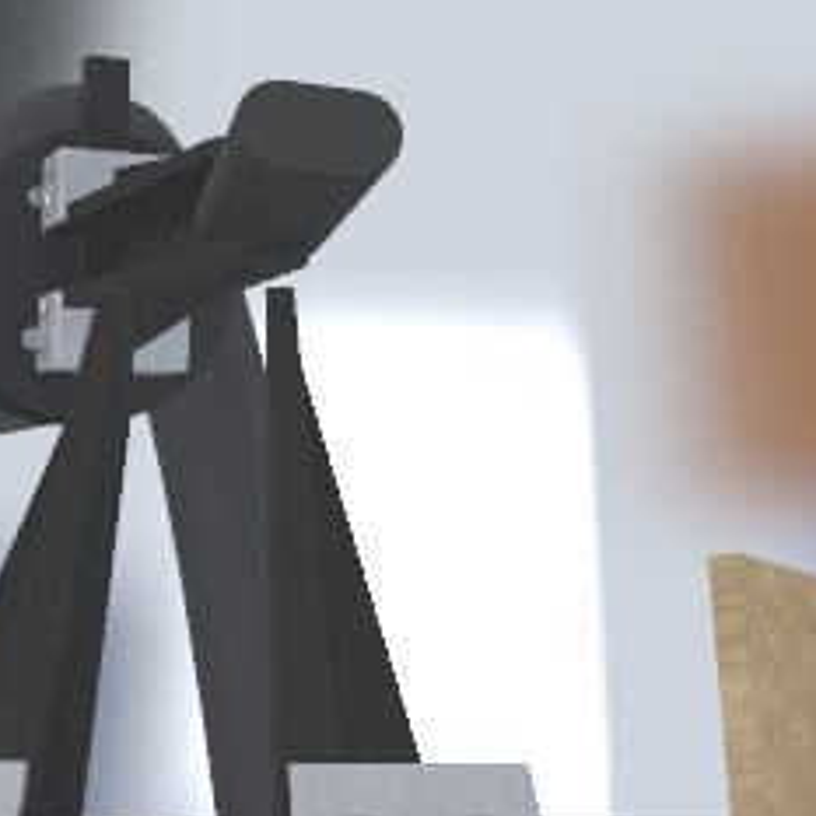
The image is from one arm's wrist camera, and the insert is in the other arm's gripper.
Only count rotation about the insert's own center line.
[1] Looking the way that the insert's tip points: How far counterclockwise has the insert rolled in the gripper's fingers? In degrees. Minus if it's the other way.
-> +6
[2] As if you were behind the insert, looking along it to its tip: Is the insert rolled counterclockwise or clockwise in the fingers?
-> counterclockwise
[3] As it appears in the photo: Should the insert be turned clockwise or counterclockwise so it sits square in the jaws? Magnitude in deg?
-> 6 degrees counterclockwise
